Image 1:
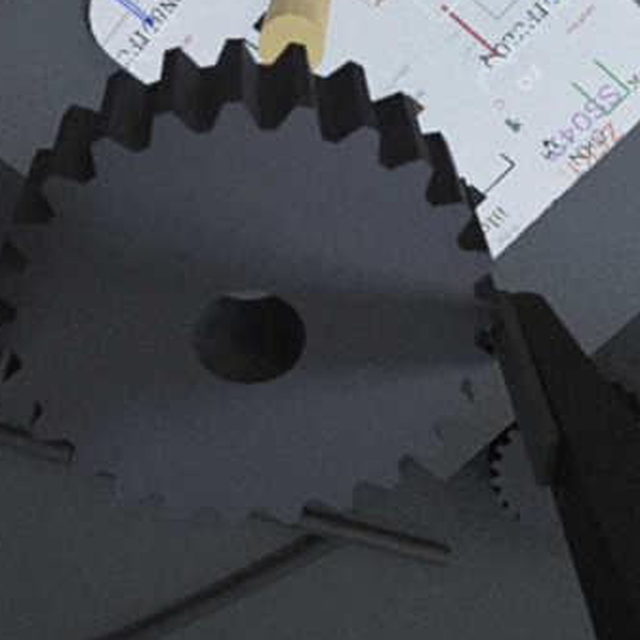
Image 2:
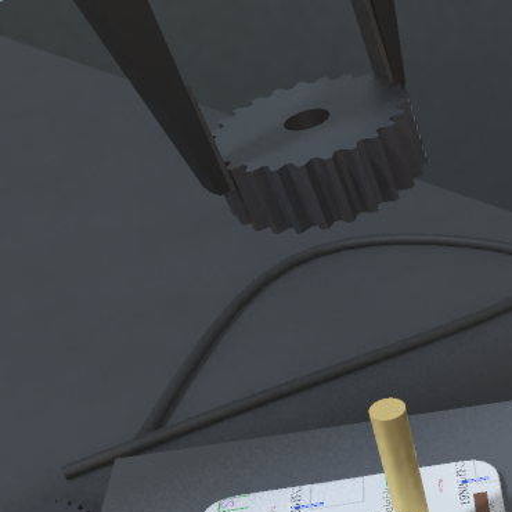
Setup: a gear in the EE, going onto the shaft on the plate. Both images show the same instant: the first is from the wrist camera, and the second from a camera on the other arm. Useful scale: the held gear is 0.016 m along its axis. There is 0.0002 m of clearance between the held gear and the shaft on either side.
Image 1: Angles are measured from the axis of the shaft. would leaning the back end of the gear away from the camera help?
no

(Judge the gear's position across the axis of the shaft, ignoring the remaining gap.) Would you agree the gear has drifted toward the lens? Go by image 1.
No

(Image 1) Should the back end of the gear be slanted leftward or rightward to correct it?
It should be slanted leftward.
